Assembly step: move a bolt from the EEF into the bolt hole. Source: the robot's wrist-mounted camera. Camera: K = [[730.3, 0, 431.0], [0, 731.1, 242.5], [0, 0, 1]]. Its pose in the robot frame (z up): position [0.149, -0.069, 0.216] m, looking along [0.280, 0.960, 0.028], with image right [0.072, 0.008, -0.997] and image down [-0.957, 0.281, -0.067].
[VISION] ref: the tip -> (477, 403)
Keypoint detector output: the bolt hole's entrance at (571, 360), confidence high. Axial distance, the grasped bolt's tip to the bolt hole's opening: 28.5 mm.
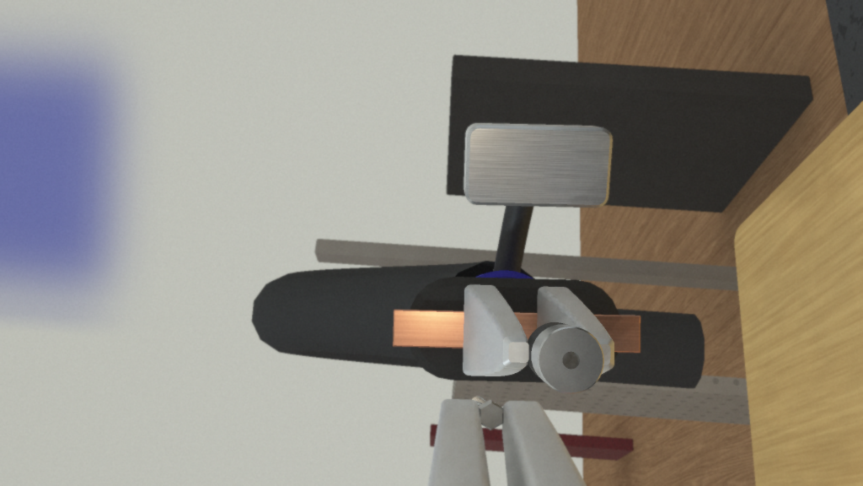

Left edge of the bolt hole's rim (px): (562, 360)
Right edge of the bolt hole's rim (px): (579, 360)
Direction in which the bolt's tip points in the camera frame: [-0.08, 0.09, 0.99]
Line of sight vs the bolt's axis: 11 deg
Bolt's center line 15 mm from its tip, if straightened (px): (482, 415)
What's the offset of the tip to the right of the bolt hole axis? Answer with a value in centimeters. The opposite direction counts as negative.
-2.5
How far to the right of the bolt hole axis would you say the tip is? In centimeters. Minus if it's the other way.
-2.5
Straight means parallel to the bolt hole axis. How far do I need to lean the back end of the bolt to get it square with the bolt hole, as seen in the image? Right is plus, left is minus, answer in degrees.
-5°
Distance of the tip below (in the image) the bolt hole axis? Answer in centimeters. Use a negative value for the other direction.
0.6
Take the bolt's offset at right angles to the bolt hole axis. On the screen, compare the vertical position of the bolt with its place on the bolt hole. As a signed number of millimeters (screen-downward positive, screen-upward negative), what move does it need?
-6 mm
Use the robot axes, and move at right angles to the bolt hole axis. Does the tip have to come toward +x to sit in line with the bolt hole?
Yes
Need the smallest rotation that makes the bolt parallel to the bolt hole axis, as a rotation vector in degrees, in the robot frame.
[-5, 1, -2]
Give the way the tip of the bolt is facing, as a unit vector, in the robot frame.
[0.19, 0.98, 0.10]
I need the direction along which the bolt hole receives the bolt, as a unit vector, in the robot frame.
[0.22, 0.98, 0.02]
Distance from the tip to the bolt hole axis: 2.6 cm
